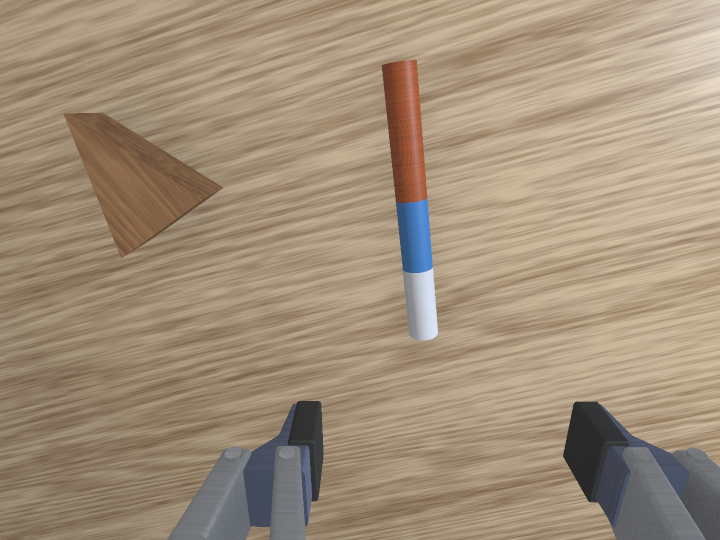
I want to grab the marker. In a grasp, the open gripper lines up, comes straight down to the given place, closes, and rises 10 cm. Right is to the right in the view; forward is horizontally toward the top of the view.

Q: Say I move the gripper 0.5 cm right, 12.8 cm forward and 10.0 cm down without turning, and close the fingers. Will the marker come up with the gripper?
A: Yes

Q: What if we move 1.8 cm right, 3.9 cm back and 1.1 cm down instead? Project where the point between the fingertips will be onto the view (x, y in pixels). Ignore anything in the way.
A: (477, 490)

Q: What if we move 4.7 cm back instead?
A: (436, 529)

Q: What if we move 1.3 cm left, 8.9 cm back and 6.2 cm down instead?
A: (390, 482)
